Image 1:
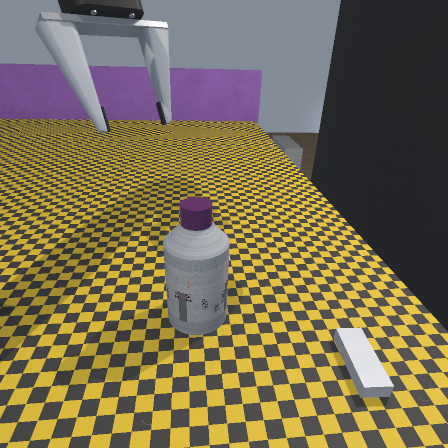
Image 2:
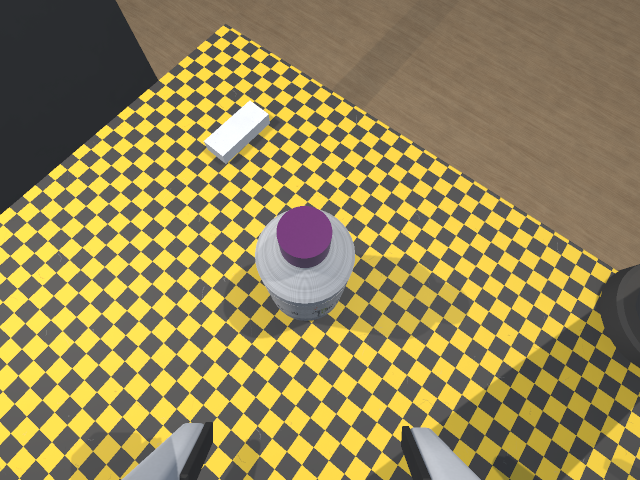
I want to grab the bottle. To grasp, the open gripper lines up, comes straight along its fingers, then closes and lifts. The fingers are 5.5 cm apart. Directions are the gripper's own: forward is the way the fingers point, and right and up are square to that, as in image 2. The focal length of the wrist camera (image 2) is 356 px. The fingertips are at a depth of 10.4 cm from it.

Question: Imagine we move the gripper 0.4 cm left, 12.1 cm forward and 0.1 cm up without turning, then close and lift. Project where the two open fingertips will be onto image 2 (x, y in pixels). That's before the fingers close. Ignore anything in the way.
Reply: [261, 306] and [348, 309]

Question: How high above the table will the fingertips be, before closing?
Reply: 6.4 cm

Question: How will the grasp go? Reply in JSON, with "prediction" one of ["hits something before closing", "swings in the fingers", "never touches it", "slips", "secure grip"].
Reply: {"prediction": "slips"}

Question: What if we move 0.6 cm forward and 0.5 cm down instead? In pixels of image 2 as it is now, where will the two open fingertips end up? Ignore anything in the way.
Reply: [218, 435] and [395, 438]

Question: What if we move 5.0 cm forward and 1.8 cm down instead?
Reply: [245, 398] and [371, 400]

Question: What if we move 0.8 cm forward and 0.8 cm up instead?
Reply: [220, 391] and [395, 395]

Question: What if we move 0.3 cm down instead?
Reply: [213, 441] and [400, 445]

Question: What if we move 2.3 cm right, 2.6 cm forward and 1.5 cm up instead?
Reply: [298, 348] and [449, 351]

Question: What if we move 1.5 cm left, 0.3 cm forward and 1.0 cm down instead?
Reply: [168, 456] and [349, 459]

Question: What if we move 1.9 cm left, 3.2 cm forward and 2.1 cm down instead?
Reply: [188, 428] and [330, 431]
